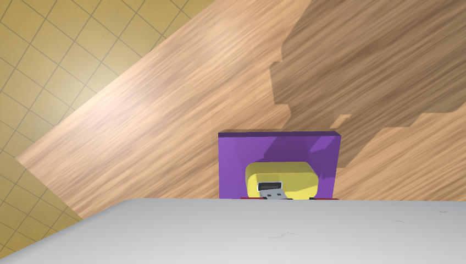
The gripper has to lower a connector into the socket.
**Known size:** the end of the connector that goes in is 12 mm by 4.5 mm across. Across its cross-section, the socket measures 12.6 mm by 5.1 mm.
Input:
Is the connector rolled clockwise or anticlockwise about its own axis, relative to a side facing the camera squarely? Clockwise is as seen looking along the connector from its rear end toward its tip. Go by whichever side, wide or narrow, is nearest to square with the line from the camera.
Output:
clockwise
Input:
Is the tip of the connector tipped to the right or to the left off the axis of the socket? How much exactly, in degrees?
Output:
7° left
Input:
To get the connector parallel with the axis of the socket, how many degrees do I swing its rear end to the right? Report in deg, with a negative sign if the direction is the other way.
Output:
-7
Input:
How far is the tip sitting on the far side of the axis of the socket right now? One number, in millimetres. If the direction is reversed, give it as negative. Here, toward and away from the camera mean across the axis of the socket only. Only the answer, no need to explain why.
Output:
2.0
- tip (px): (270, 192)
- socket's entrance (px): (269, 186)
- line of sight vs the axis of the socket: 33°
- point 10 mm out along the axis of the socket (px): (273, 196)
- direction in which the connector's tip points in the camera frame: [-0.17, -0.33, 0.93]
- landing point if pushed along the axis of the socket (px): (269, 190)
